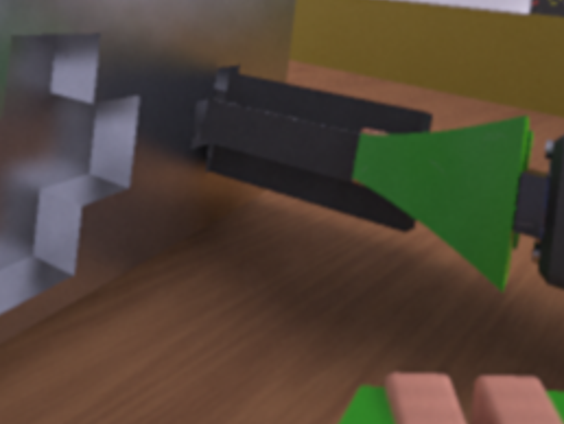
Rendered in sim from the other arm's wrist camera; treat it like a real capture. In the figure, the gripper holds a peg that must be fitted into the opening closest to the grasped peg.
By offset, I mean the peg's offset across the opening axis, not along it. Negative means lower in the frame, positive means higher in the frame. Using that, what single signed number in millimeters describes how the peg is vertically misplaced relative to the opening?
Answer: -1 mm
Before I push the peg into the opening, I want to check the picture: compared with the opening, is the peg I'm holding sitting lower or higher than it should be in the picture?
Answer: lower
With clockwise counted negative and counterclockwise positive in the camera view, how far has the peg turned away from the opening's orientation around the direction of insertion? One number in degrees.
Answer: -12°
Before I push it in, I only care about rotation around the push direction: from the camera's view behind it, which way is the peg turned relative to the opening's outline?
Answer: Clockwise
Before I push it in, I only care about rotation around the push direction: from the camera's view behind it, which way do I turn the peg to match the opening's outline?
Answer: Counterclockwise
